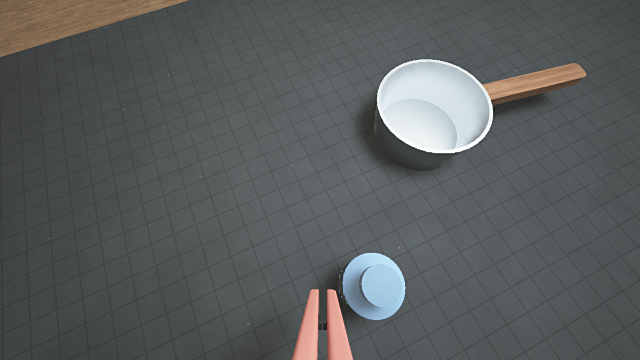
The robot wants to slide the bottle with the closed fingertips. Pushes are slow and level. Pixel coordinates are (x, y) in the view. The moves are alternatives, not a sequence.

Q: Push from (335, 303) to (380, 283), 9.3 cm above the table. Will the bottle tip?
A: Yes

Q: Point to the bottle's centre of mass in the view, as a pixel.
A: (368, 284)

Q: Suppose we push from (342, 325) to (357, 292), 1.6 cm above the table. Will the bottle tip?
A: No.

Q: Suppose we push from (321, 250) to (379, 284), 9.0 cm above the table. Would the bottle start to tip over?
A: Yes

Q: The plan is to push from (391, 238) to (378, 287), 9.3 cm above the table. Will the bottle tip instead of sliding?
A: Yes
